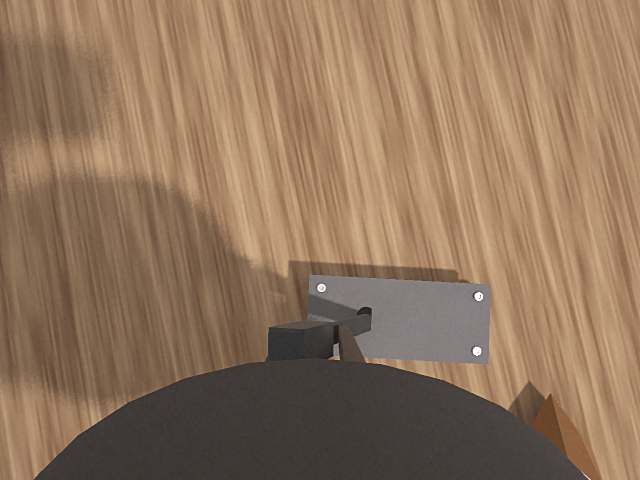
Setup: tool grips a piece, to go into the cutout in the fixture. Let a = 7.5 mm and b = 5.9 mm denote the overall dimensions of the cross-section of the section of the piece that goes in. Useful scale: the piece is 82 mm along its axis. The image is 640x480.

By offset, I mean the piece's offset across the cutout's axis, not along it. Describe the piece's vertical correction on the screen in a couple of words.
Move it up
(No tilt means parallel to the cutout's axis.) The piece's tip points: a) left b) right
b
